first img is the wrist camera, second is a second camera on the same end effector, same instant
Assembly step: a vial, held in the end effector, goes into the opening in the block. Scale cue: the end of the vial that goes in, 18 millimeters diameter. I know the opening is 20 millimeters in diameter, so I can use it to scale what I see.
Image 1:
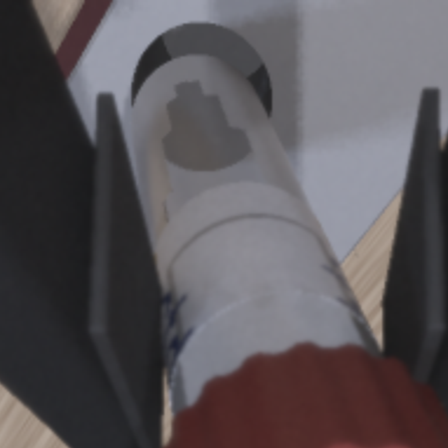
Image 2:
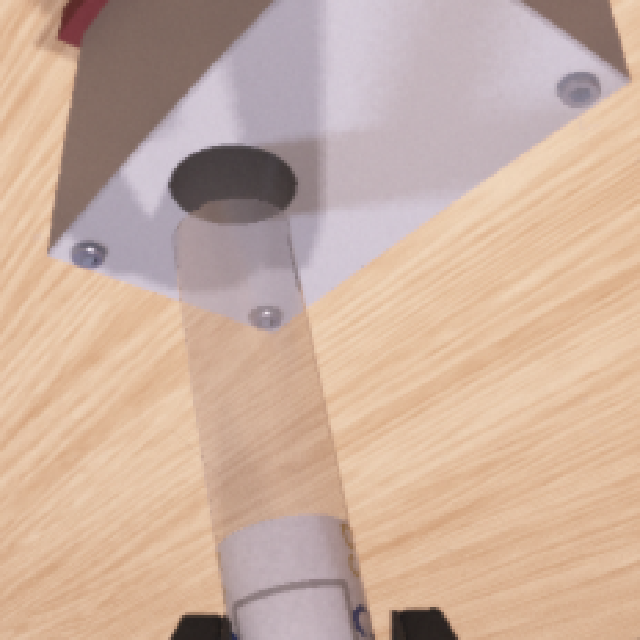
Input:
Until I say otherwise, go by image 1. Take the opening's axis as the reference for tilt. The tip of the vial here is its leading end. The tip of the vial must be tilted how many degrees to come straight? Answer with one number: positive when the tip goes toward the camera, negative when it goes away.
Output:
+3°
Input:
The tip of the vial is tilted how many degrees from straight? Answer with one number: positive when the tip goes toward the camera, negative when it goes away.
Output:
-3°
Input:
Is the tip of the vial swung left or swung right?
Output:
It's swung left.
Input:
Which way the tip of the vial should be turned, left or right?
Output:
It should be turned to the right.
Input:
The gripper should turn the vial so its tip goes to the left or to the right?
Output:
So the tip goes to the right.
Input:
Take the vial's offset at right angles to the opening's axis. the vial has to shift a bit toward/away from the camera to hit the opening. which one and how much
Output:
toward, 1.0 mm
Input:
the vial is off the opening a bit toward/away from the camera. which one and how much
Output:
away, 1.0 mm
